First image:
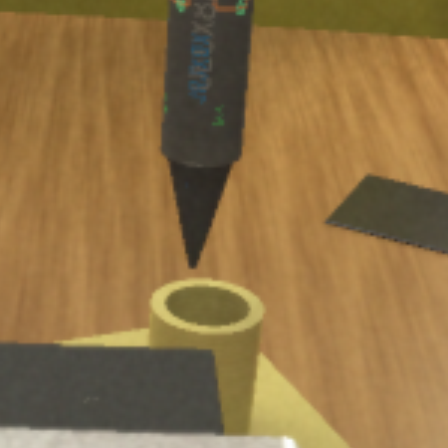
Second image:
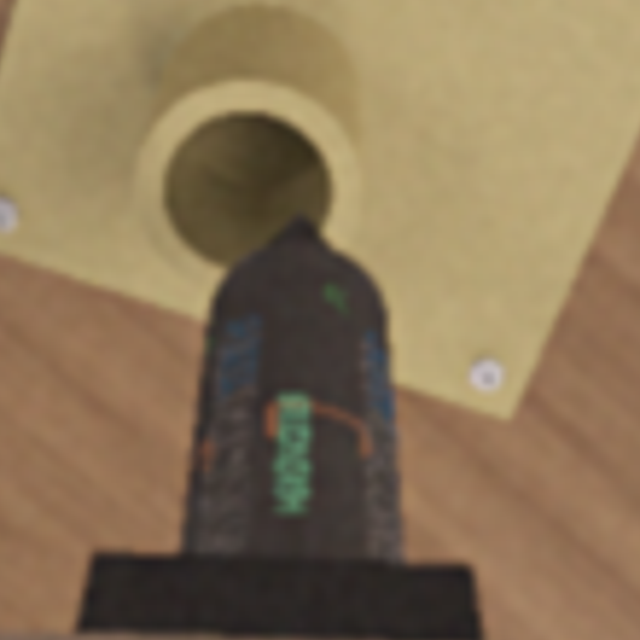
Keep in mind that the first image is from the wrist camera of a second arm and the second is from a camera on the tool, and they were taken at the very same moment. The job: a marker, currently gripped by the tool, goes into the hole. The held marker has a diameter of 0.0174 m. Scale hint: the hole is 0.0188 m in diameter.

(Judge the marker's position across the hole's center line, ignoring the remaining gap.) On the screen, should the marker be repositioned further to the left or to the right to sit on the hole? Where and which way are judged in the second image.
It should be repositioned further to the left.
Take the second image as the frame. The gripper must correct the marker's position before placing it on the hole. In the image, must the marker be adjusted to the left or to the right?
To the left
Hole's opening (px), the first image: (207,305)
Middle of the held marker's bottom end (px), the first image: (192,267)
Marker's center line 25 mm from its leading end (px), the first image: (200,161)
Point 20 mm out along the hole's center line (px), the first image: (215,222)
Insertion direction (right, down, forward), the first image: [-0.03, 0.89, 0.45]
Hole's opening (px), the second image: (247,193)
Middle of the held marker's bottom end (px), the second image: (300,220)
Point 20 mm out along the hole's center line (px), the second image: (237,262)
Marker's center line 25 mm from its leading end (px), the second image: (298,316)
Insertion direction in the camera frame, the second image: [0.06, -0.49, 0.87]
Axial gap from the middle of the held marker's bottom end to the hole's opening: 6.9 mm
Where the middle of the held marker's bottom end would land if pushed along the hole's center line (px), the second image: (302,197)
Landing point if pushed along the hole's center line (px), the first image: (190,294)
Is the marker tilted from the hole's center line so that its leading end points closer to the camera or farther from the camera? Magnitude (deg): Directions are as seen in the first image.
1° closer
